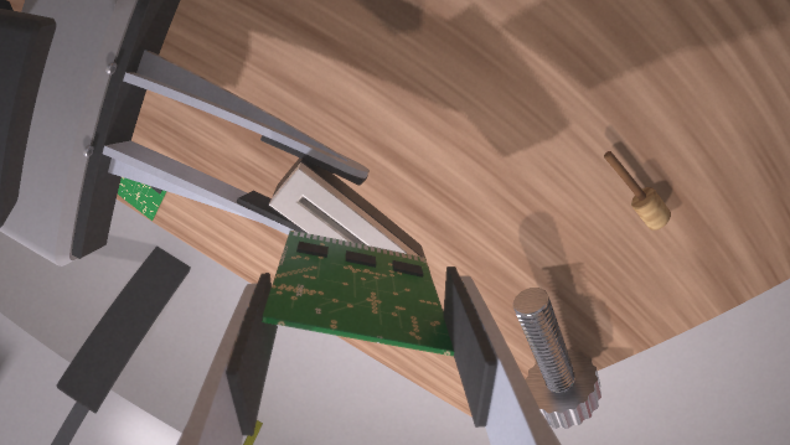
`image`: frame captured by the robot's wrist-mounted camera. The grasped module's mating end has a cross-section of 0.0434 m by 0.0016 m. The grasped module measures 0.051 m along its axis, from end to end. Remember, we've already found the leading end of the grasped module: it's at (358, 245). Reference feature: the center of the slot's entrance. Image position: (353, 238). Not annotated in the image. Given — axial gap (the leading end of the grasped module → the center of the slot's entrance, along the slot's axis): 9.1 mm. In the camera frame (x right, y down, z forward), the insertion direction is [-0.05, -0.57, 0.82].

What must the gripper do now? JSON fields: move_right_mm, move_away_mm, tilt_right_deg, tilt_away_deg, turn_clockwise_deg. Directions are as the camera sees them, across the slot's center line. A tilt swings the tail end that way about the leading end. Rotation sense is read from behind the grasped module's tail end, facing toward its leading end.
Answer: {"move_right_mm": -1.5, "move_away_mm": 1.7, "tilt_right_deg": 1, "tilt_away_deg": 3, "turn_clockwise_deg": 28}

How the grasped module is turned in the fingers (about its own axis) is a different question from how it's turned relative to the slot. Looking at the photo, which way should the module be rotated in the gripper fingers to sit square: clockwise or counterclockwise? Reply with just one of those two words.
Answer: counterclockwise

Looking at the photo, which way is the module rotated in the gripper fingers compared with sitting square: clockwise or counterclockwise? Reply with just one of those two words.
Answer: clockwise
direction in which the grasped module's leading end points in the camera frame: [-0.03, -0.54, 0.84]
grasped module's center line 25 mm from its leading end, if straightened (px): (360, 285)
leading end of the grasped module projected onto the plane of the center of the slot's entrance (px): (357, 234)
